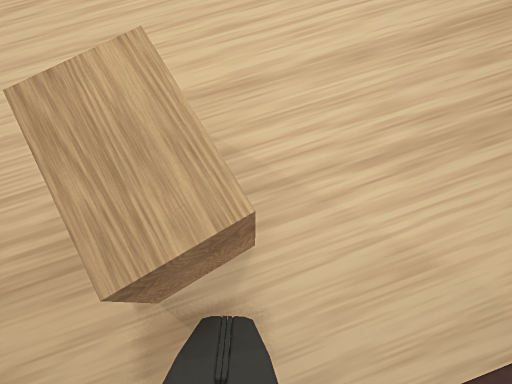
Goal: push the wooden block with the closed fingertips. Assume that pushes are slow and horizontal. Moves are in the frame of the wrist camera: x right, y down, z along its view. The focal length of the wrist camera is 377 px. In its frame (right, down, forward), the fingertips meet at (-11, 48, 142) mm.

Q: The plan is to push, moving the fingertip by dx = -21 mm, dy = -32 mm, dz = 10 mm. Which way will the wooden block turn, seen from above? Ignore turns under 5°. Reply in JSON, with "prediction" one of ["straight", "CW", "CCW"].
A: {"prediction": "straight"}

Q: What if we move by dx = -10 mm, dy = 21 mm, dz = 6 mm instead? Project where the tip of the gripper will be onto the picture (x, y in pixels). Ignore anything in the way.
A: (204, 366)
